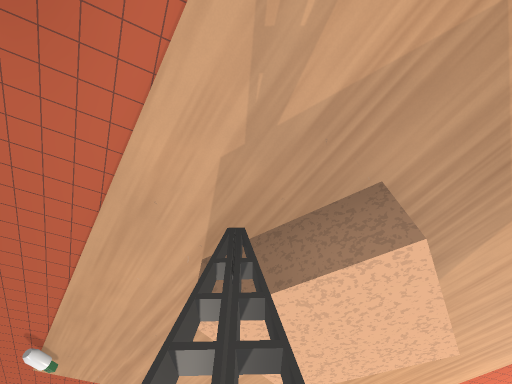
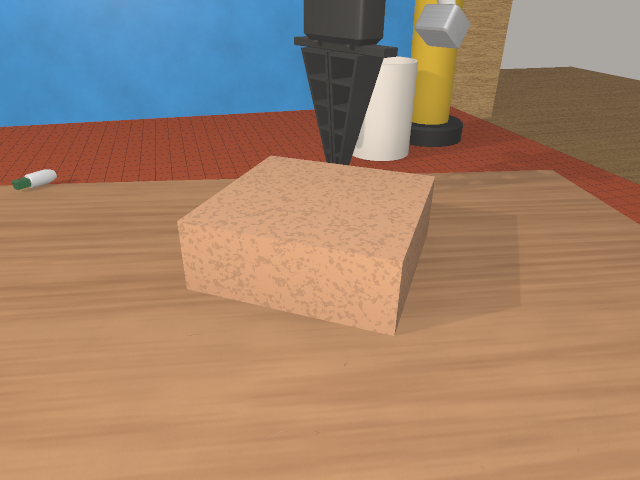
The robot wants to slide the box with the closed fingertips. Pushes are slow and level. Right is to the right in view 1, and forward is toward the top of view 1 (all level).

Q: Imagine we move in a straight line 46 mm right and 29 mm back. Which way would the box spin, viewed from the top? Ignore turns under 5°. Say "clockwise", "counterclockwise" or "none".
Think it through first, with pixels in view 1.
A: The push goes from [236, 232] to [314, 266].
In view 1, it goes mostly right.
The center of mass is at [327, 305].
The push's line passes above the center of mass.
Pushing right, above the center of mass, turns it clockwise.
Answer: clockwise
